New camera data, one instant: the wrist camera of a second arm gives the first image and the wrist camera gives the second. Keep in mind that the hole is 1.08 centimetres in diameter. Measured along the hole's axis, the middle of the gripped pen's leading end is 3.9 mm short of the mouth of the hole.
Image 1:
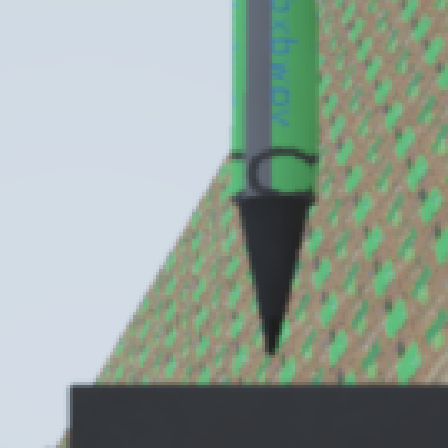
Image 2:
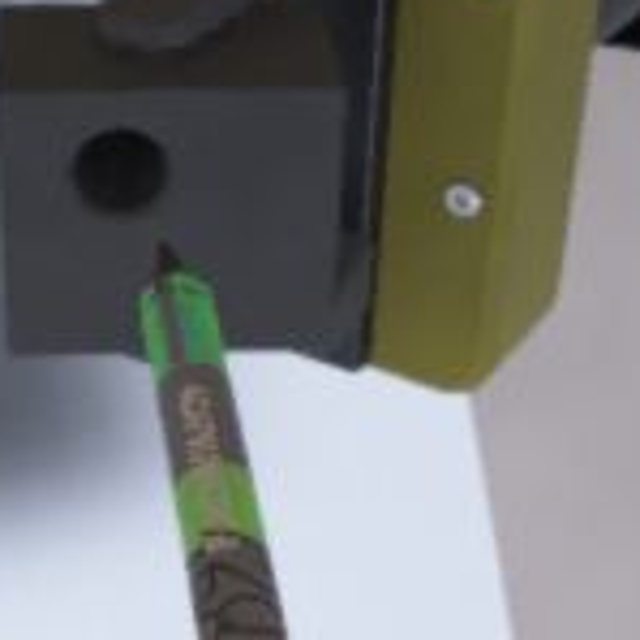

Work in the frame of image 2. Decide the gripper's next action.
Tilt the gripped pen's back end 3° to the left, pivoting on its leading end. Move the gripped pen 4 mm to the left and 8 mm toward the viewer. Then slide it straight in.
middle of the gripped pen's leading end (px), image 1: x=271, y=356
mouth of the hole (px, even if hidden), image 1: x=344, y=404
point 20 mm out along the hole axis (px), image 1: x=340, y=186
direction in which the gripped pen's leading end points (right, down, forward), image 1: [-0.02, 1.00, -0.02]
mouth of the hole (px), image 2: x=120, y=173
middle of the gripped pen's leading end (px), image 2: x=163, y=244
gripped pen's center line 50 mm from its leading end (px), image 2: x=215, y=495
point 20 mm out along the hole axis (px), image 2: x=127, y=260
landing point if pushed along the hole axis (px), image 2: x=161, y=227
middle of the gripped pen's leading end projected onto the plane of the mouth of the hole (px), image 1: x=272, y=401
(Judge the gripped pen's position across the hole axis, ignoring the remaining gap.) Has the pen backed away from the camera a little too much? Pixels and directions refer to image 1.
No
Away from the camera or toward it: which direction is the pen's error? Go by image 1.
Toward the camera.
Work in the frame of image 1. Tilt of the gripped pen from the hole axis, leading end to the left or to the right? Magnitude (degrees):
left, 2°
